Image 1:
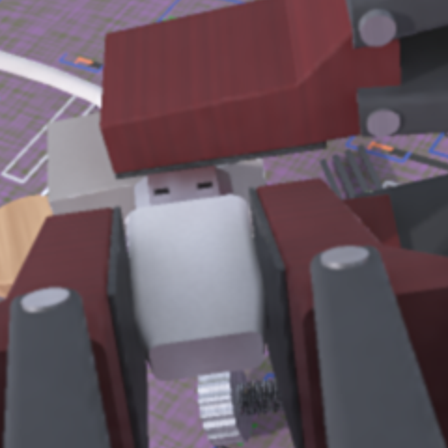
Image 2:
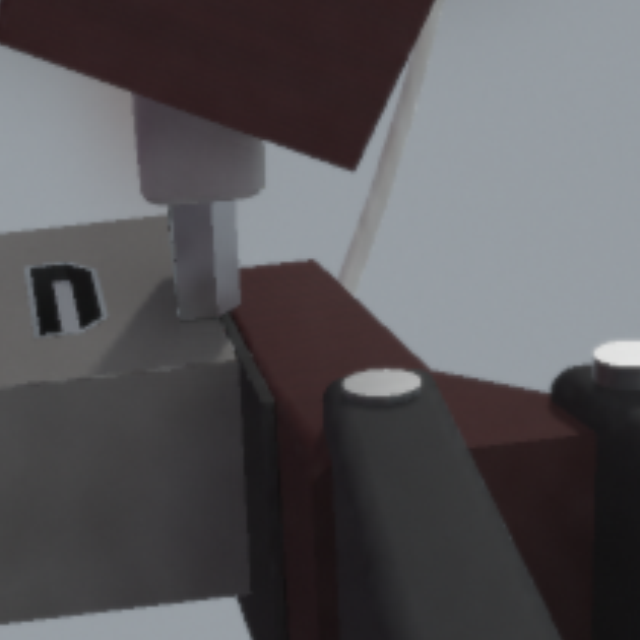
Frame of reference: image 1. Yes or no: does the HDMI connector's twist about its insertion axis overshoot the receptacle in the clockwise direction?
Yes
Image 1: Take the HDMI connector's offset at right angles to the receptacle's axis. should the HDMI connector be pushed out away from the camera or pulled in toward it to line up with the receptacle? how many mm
pushed out away from the camera, 11 mm
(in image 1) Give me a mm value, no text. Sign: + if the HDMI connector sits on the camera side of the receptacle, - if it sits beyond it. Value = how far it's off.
11
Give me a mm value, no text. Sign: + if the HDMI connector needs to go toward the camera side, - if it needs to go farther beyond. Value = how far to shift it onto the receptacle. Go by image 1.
-11
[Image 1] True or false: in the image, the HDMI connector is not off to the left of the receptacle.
True
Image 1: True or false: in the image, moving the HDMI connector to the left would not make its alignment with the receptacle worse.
True
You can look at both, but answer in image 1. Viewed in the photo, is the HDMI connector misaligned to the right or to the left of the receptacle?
Right
